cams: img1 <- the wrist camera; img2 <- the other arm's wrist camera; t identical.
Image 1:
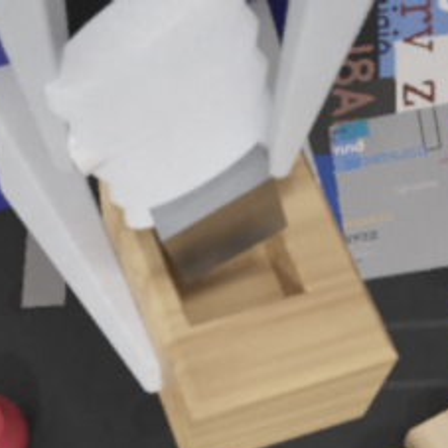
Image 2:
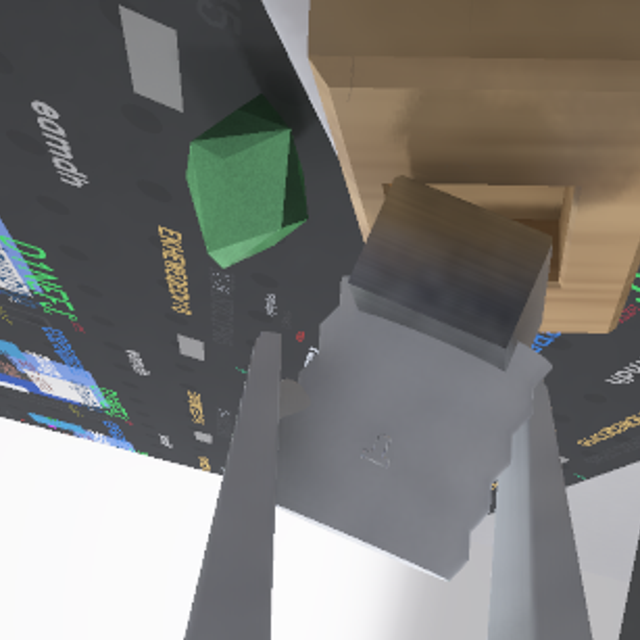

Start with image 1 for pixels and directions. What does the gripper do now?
Swing the grasped piece's rear end 19° right and 10° farther from the camera, pivoting on its tip. Shift the grasped piece 2.1 mm right and 3.8 mm closer to the camera. Then guide it straight in.
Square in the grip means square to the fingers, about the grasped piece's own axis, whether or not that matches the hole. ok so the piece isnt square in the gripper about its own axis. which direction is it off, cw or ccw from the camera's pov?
ccw
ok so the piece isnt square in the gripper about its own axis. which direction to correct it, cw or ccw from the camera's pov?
cw
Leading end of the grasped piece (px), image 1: (218, 213)
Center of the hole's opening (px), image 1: (228, 256)
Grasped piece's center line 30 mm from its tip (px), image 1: (135, 25)
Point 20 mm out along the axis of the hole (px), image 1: (246, 130)
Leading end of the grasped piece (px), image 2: (478, 250)
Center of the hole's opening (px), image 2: (482, 242)
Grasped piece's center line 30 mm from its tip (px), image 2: (353, 534)
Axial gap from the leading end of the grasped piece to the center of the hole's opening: 3.4 mm
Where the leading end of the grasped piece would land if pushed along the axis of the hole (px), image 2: (479, 216)
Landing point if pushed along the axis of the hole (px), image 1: (216, 231)
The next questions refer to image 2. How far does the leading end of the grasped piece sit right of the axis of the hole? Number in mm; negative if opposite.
-0.4
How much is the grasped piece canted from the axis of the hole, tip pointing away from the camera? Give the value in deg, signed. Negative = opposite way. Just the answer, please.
-1
